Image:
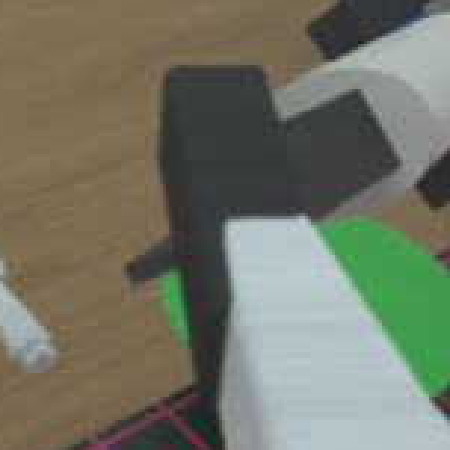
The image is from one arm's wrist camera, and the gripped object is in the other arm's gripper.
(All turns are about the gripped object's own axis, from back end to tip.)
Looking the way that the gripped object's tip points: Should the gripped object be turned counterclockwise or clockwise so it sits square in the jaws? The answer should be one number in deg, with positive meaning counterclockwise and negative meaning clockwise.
-7

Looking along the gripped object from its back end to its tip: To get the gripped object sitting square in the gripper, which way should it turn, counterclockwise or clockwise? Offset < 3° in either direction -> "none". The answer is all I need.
clockwise

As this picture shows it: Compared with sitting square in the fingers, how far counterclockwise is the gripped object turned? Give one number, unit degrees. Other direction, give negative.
-7
